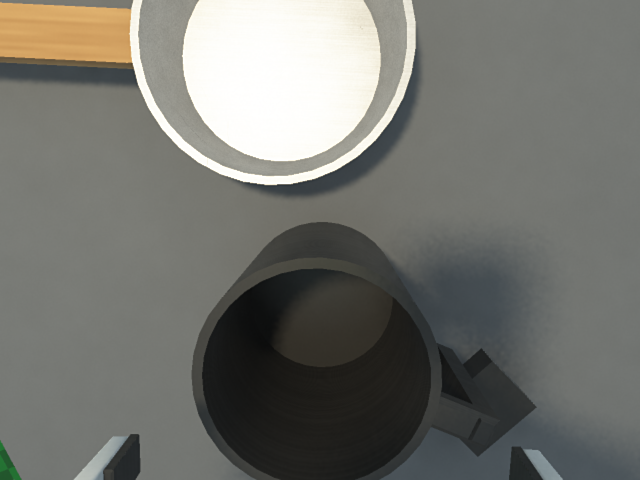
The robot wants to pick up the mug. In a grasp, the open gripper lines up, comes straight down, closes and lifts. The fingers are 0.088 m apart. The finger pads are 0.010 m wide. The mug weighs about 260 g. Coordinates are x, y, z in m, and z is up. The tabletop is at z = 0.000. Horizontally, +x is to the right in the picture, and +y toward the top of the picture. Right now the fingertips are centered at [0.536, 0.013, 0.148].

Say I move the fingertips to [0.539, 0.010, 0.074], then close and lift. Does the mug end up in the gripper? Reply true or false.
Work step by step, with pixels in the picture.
Open fingertips: [221, 351] and [447, 358]
Their height above the table: 0.074 m
Way in: a finger hits the mug at [200, 374].
Answer: false
